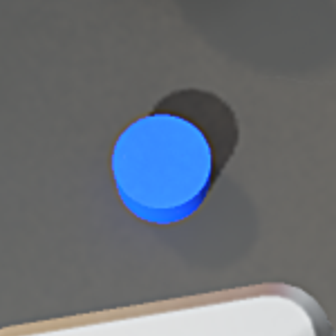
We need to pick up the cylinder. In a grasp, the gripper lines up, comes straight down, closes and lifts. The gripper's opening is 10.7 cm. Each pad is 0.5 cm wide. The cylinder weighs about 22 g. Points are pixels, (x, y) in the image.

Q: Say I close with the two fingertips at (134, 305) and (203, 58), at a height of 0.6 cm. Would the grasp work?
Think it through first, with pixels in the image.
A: Way in: clear.
The fingers overlap it by 1.6 cm from their tips.
Width at the pads: 3.7 cm
Once gripped, the pads press on it about 5° from head-on.
Weight: about 22 g
Center of mass: (162, 169), 0.3 cm horizontally from the middle of where it's gripped
The pads can hold that.
Answer: Yes.
